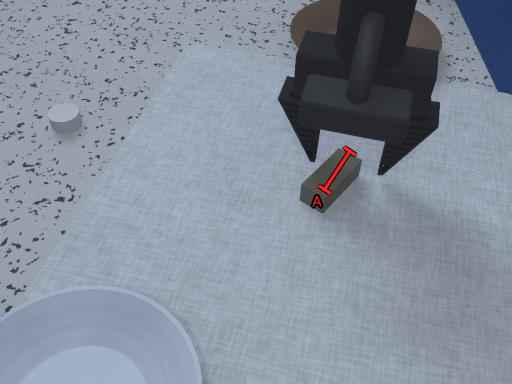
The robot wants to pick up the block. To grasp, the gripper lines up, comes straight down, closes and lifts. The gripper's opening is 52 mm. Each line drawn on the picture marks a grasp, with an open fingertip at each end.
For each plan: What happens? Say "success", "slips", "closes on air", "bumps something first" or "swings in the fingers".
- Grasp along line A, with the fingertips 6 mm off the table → bumps something first
